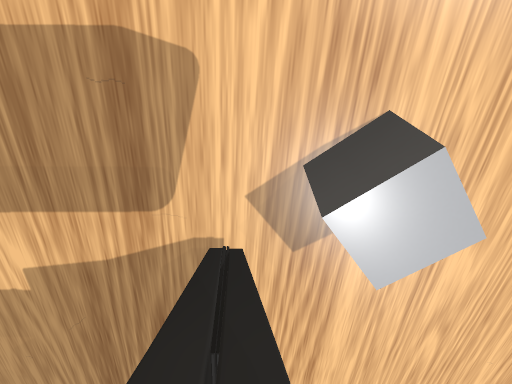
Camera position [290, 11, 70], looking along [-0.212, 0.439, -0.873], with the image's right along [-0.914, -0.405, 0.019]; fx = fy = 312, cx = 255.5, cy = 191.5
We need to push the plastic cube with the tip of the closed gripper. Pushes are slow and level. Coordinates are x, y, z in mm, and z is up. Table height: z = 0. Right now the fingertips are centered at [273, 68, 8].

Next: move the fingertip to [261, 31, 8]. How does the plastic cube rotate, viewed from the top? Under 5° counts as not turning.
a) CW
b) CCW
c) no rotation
a
